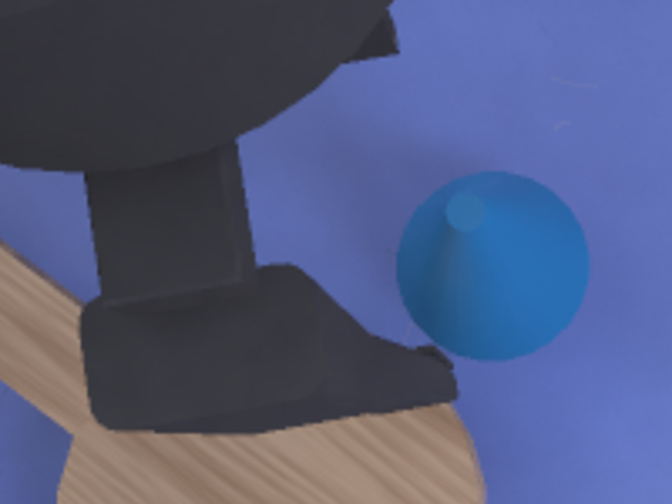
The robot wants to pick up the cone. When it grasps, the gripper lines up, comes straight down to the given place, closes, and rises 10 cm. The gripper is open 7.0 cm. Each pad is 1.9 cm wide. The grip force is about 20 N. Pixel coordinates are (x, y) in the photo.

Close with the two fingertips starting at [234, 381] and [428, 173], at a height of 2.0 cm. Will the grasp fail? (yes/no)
yes
